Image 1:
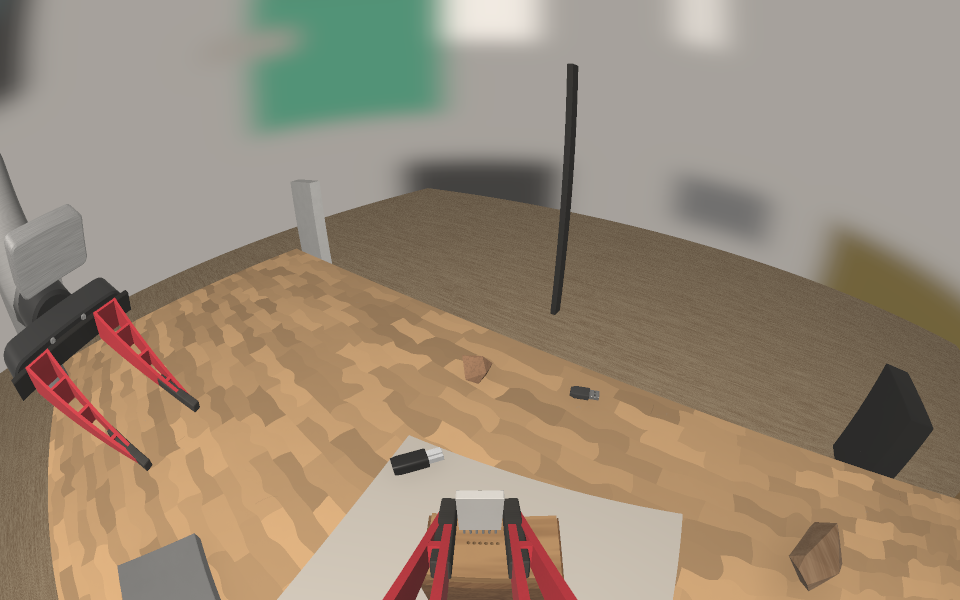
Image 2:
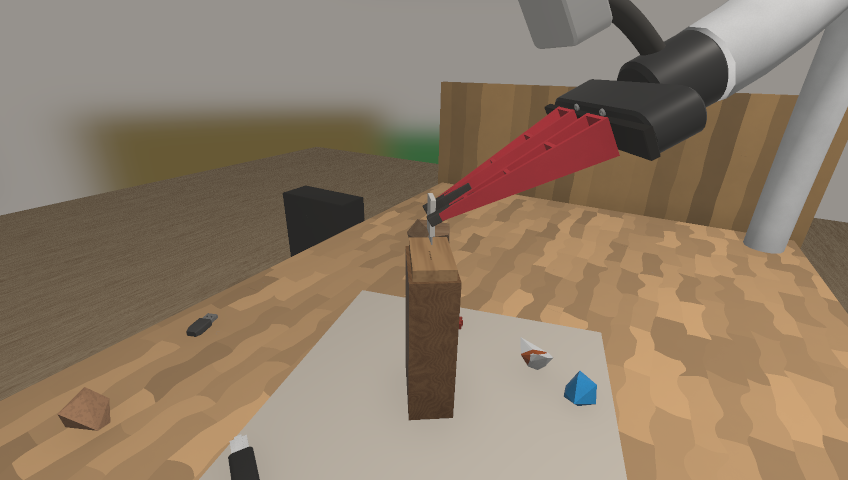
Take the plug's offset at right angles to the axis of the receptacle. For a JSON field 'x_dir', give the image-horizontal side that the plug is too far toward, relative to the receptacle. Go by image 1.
left
